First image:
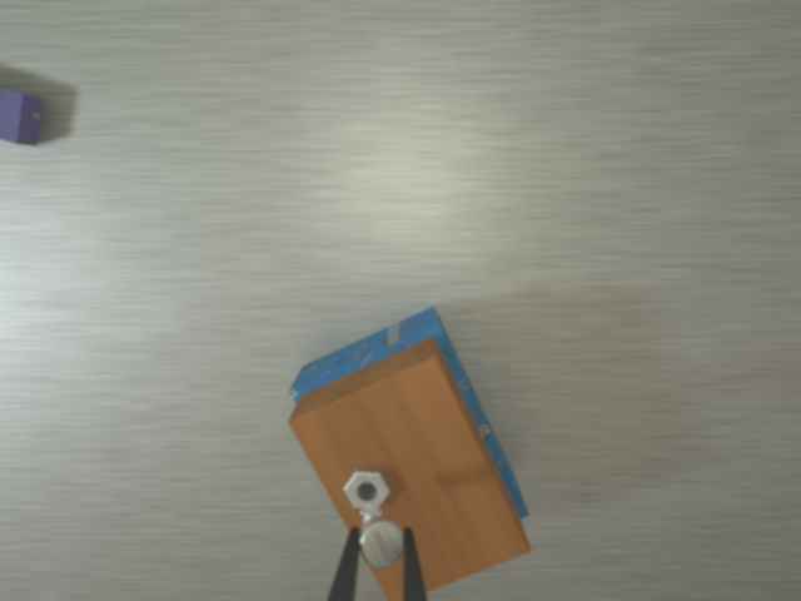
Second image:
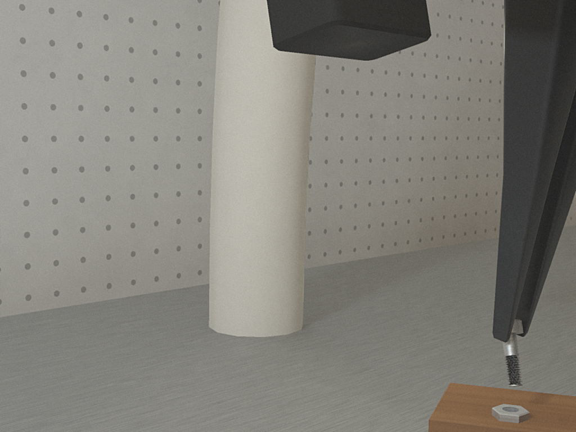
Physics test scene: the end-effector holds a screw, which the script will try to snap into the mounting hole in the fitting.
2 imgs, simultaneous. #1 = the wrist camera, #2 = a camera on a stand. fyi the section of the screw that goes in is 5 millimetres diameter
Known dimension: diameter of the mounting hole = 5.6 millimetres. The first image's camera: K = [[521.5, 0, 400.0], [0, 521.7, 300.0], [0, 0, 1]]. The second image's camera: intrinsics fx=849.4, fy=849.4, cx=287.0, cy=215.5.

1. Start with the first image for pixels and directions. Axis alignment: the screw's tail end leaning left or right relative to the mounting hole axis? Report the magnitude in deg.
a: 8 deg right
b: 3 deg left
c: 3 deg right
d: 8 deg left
a
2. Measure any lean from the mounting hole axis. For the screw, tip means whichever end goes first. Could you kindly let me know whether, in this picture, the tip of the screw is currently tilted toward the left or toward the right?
The tip is tilted toward the left.
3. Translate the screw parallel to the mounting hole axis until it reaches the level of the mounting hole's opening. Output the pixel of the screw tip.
(372,494)
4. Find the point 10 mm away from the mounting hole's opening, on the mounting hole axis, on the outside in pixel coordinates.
(363,515)
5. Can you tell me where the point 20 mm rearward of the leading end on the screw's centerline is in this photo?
(381,542)
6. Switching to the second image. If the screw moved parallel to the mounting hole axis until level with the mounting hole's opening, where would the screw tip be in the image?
(514,408)
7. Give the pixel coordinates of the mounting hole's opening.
(510,409)
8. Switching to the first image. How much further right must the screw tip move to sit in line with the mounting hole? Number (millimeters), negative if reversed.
-1.6
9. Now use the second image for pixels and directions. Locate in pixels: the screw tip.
(515,386)
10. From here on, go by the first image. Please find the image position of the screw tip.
(370,512)
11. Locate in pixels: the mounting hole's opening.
(366,491)
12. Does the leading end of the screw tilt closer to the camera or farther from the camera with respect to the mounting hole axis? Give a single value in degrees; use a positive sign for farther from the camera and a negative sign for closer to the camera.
18
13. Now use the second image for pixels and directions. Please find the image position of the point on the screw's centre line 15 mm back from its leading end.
(509,341)
